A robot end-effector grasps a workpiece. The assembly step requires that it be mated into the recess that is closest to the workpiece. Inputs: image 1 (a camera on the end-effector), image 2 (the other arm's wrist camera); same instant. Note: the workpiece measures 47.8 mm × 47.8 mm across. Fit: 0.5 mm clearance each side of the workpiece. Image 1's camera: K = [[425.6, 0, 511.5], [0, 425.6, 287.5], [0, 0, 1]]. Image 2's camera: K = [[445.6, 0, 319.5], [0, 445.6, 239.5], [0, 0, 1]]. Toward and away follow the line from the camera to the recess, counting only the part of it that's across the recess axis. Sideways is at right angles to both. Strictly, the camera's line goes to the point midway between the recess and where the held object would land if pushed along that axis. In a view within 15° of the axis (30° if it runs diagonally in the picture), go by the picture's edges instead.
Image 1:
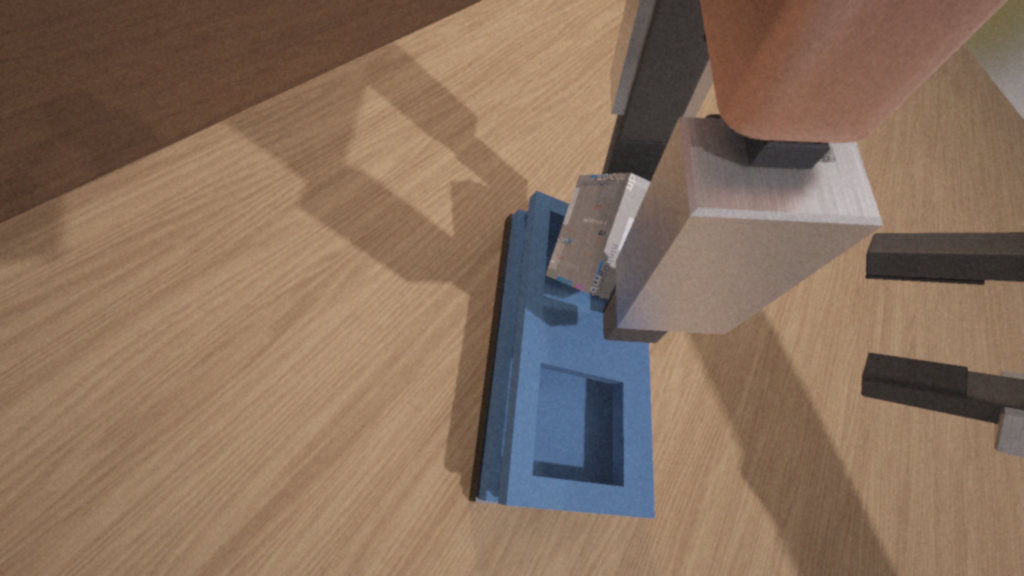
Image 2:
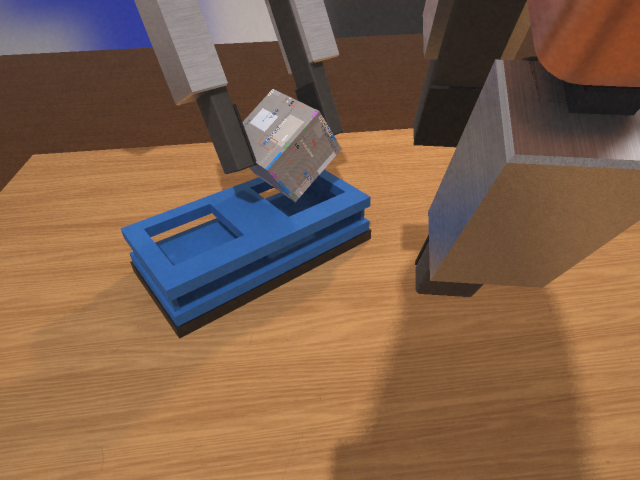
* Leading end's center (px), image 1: (603, 240)
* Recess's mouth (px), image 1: (587, 265)
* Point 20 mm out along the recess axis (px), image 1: (612, 249)
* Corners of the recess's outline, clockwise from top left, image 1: (550, 210), (624, 239), (624, 320), (543, 295)
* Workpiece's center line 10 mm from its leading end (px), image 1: (615, 243)
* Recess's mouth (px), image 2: (297, 189)
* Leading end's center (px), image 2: (296, 161)
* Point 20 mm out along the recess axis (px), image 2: (295, 164)
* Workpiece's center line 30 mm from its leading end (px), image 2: (275, 134)
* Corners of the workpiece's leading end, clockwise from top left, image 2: (297, 125), (341, 148), (295, 202), (254, 173)
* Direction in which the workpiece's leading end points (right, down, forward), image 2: [0.40, 0.44, 0.80]
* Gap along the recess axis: 19 mm
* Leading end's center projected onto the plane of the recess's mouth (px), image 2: (298, 185)
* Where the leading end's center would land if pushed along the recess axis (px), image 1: (580, 256)
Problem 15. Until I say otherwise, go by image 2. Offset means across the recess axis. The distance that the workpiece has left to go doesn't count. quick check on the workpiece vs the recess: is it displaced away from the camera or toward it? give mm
away from the camera, 6 mm
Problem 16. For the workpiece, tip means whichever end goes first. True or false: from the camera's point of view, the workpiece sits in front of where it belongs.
False
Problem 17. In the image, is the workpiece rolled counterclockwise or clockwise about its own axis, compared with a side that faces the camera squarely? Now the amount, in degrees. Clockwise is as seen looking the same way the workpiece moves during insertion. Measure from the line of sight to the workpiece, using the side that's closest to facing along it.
Counterclockwise, 15°
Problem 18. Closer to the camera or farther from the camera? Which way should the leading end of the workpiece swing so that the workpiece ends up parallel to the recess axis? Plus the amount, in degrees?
Closer, 22°
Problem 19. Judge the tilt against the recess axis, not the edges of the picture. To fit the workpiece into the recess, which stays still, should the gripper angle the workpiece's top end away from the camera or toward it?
Angle the top end 22 degrees away from the camera.
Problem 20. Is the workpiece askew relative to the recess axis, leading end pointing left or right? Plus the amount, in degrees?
Right, 24°
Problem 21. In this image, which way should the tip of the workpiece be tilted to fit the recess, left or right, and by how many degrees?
Left, 24 degrees
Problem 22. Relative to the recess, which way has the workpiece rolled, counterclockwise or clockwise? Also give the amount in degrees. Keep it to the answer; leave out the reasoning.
Counterclockwise, 2°
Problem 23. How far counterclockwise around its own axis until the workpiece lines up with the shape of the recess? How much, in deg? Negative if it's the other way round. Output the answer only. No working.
-2
